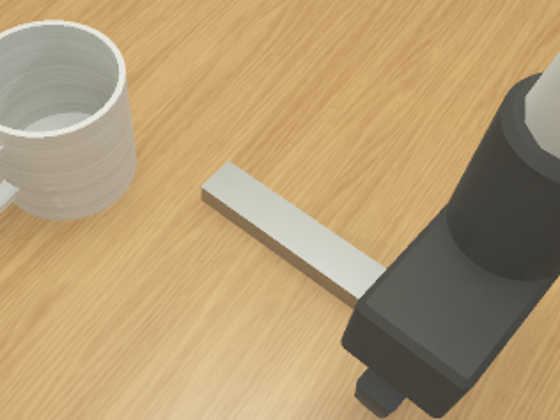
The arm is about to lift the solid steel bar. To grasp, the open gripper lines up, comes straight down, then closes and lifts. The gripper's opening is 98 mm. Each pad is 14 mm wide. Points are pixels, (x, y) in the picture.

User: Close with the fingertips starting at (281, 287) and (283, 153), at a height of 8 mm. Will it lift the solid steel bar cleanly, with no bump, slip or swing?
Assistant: No.
